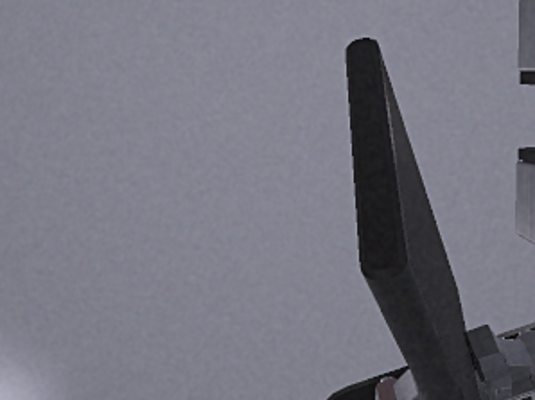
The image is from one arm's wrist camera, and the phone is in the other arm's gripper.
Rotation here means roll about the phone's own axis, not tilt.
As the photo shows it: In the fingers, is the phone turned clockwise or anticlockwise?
Clockwise
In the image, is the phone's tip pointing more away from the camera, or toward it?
Toward
